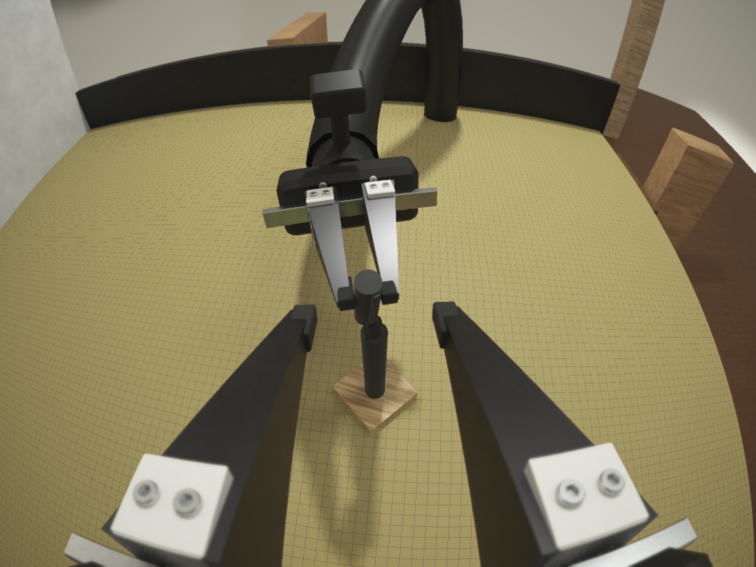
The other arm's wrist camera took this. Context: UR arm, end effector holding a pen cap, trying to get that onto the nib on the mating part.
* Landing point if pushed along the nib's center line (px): (365, 318)
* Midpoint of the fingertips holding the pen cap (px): (368, 302)
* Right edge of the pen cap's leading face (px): (376, 314)
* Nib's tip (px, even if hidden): (374, 313)
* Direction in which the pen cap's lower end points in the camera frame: [-0.06, 0.44, 0.90]
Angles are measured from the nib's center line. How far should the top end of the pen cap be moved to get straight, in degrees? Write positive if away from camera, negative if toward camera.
+11.4°
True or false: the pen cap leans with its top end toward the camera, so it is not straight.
True
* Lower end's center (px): (365, 315)
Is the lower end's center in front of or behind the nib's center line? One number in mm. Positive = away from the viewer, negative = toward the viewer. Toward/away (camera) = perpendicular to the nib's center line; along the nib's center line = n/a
-3
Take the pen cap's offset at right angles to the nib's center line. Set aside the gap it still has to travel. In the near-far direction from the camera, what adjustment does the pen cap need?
Move it farther from the camera.
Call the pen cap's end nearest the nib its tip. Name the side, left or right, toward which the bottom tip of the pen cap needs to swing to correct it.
right
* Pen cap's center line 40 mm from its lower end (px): (368, 283)
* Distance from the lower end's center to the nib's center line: 6 mm
